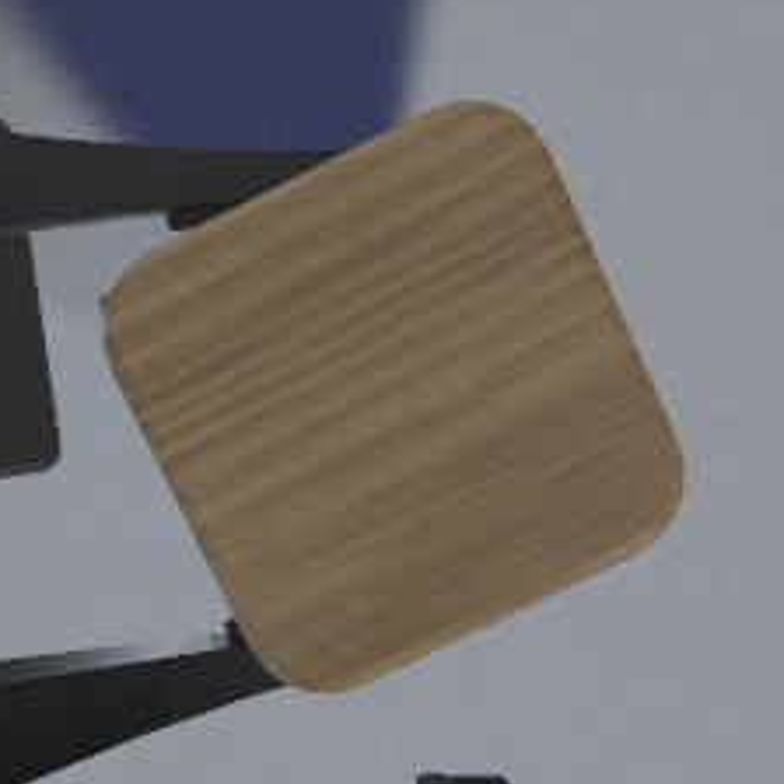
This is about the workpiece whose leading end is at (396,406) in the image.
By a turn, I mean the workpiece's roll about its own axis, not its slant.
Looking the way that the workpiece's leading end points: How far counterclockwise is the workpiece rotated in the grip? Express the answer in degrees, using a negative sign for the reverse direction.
-19
